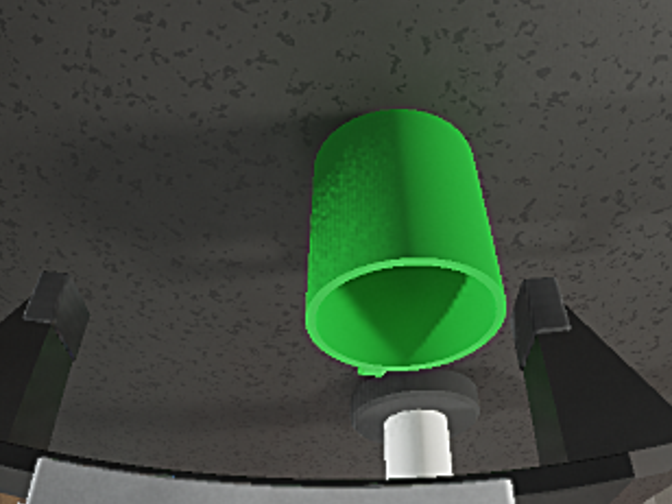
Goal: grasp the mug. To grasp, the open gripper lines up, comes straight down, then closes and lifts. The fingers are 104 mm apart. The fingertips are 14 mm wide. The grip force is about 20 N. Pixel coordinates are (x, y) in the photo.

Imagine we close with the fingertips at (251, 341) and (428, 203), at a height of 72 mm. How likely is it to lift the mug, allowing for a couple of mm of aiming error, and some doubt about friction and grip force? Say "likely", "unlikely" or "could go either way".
unlikely
